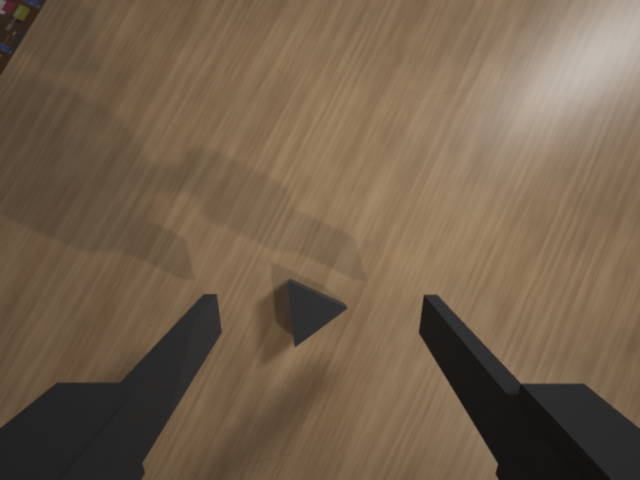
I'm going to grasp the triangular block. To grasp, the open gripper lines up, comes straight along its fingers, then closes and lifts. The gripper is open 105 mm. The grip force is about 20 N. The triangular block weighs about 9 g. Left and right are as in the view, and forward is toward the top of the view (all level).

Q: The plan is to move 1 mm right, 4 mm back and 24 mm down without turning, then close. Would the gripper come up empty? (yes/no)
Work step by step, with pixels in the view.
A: Open fingertips: (237, 310) and (406, 310)
Their height above the table: 10 mm
Way in: clear.
The fingers overlap it by 9 mm from their tips.
Width at the pads: 35 mm
Once gripped, the pads press on it about 5° from head-on.
Weight: about 9 g
Center of mass: (310, 309)
The pads can hold that.
Answer: no
